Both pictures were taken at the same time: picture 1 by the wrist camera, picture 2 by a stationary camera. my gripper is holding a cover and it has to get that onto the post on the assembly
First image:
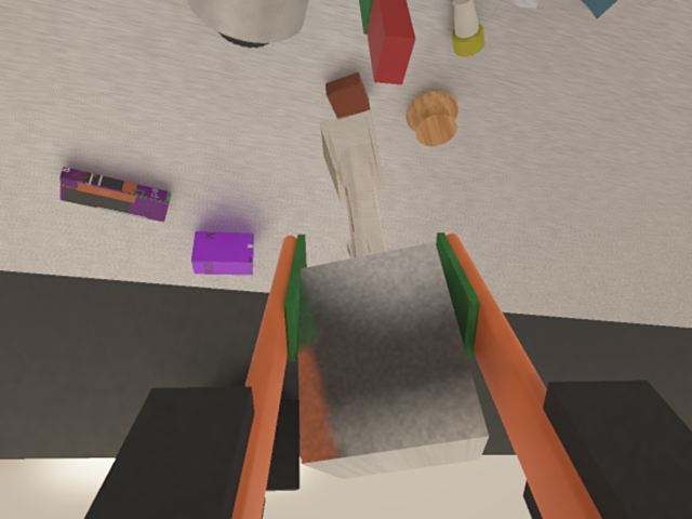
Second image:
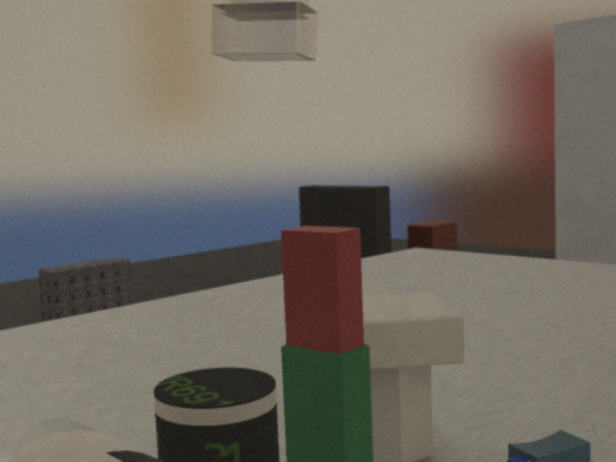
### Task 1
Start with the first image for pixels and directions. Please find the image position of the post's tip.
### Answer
[394, 61]
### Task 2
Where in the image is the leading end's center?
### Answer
[352, 143]
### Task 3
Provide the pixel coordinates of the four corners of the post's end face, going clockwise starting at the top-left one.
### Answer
[385, 35], [415, 38], [402, 85], [374, 82]
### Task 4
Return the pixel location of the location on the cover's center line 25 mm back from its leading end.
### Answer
[362, 207]
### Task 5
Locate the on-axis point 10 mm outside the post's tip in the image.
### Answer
[397, 78]
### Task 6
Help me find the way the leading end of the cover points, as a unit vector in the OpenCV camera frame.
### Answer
[-0.11, -0.86, 0.50]
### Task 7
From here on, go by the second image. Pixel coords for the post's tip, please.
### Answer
[320, 229]
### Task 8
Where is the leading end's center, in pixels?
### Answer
[264, 57]
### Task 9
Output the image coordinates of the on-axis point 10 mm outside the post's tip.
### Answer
[318, 194]
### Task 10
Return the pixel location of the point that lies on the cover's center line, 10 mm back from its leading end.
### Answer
[265, 17]
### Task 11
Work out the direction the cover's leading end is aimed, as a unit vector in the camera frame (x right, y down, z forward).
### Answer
[-0.03, 1.00, 0.09]
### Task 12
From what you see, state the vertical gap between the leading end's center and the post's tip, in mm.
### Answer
47.1
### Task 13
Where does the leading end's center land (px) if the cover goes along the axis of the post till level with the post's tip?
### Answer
[273, 237]
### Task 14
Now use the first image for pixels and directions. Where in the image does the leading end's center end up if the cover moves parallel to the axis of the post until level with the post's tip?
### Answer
[343, 54]
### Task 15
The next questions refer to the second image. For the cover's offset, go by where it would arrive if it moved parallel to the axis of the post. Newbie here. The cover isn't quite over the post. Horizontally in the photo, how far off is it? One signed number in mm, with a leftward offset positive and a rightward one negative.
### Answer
+13.0 mm
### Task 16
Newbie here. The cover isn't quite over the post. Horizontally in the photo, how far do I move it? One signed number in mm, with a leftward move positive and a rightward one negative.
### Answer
-13.0 mm
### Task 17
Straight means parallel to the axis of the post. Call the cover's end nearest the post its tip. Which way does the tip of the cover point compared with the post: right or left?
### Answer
Left
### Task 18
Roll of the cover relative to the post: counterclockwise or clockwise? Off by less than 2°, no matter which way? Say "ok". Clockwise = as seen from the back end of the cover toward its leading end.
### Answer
Counterclockwise
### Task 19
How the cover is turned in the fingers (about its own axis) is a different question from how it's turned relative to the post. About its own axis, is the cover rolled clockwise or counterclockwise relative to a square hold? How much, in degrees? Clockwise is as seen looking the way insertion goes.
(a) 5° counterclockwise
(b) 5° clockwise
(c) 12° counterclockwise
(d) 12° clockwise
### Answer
c
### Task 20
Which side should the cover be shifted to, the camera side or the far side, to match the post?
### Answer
The far side, 14.5 mm.
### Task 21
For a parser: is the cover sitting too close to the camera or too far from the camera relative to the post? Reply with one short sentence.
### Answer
It is too close to the camera.
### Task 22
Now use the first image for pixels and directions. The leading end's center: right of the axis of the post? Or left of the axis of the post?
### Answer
Left
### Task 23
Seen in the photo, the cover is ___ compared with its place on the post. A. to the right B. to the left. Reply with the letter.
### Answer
B
